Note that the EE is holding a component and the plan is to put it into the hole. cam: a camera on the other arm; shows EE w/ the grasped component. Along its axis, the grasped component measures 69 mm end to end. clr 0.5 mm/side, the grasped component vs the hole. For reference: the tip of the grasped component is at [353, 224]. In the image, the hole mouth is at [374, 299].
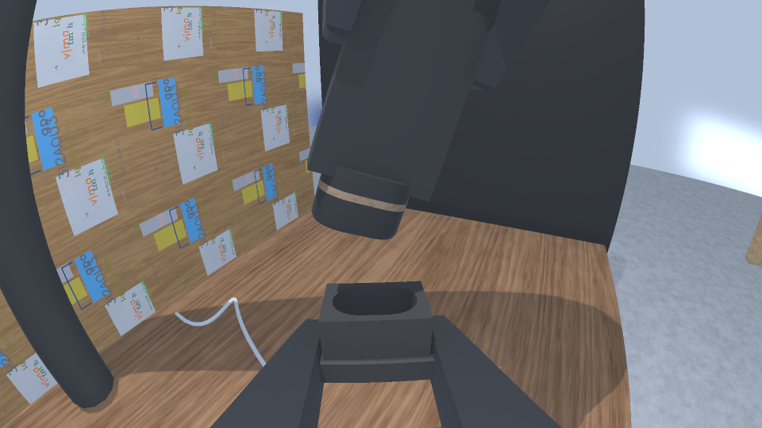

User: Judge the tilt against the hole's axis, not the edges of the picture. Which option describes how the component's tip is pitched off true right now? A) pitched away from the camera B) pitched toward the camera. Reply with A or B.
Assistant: A
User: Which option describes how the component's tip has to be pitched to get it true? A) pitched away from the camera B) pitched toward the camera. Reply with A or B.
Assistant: B
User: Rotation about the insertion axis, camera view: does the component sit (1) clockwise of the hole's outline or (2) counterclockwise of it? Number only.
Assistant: 2
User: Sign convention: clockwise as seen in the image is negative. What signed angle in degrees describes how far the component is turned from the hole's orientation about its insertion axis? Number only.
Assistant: 11
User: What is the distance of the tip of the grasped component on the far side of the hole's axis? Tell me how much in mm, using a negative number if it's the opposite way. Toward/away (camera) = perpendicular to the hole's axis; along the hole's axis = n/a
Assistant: 0.6
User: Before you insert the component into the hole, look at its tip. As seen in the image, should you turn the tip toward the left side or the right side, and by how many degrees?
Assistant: The right side, 18 degrees
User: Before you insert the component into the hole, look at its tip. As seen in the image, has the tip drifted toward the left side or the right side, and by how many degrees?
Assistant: The left side, 18 degrees
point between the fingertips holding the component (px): [405, 62]
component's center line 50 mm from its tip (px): [407, 57]
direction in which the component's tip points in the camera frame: [-0.31, 0.91, 0.27]
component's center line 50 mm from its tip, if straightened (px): [349, 50]
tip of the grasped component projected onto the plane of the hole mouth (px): [356, 299]
